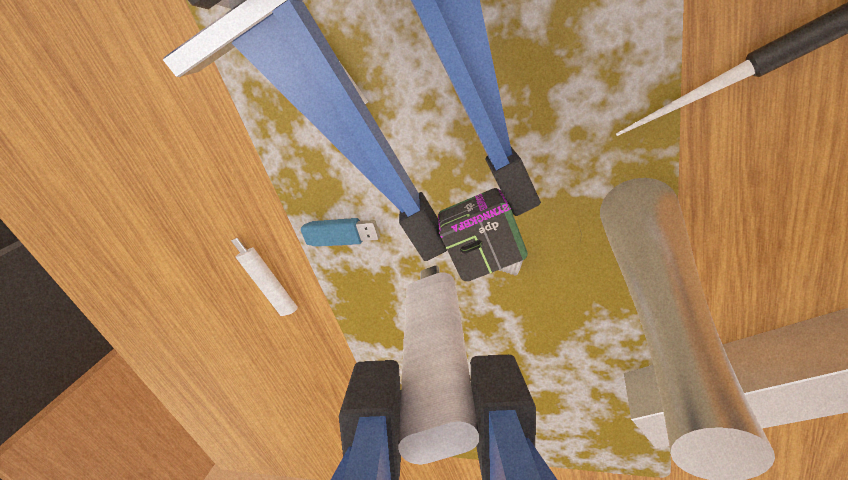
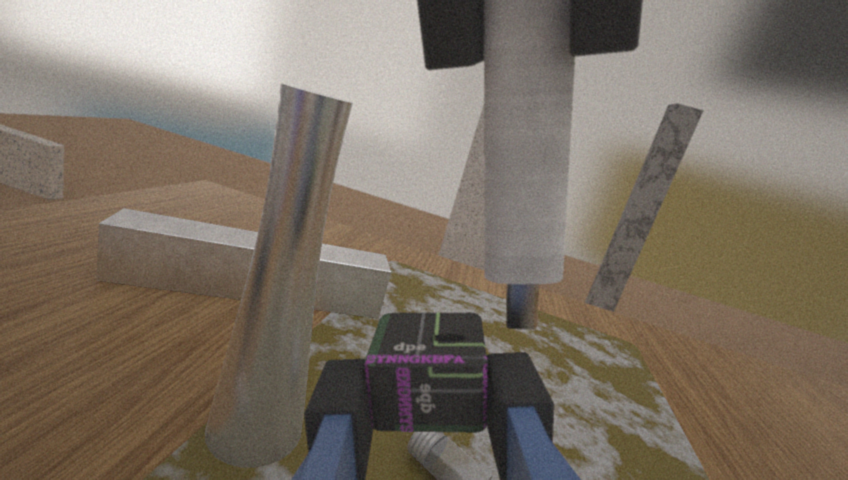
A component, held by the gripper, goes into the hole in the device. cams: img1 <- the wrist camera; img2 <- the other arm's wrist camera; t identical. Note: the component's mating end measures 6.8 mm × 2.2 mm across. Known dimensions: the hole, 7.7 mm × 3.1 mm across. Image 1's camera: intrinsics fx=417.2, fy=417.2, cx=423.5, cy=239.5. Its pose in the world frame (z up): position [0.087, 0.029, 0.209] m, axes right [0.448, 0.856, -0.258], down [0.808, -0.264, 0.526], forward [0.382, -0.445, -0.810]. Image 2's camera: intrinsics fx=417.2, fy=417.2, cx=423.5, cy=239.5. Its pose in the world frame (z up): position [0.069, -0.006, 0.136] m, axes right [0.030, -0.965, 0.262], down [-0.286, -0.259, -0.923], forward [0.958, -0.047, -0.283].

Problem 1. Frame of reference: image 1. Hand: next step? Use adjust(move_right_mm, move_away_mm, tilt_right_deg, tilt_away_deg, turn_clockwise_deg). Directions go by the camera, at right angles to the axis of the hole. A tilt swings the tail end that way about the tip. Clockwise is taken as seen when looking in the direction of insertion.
adjust(15.3, -5.5, 0, 0, -2)

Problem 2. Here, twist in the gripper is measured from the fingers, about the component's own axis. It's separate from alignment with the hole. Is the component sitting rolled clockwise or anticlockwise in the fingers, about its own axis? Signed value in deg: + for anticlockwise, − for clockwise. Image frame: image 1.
19
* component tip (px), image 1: [429, 270]
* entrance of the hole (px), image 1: [471, 247]
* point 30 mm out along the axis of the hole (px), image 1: [484, 295]
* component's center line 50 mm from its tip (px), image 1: [435, 374]
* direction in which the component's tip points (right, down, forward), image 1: [-0.01, -0.42, 0.91]
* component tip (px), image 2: [521, 326]
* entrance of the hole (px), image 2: [447, 336]
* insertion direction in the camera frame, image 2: [0.04, 0.96, 0.28]
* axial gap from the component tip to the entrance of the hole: 2 mm
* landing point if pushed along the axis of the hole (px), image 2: [521, 333]
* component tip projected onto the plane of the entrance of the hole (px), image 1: [429, 267]
